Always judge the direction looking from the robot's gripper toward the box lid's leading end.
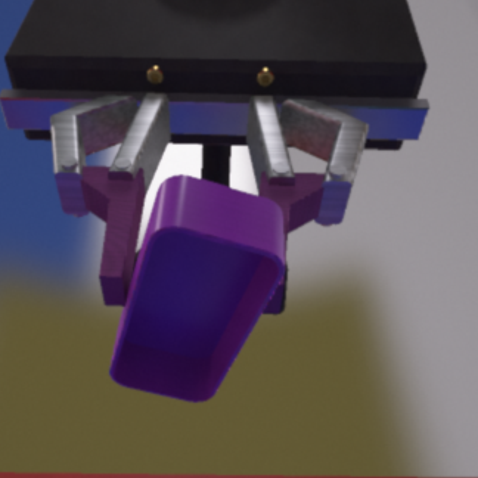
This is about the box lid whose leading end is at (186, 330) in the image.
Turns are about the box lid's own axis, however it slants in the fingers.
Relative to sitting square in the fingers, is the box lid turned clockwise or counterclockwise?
counterclockwise

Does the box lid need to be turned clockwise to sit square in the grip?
yes
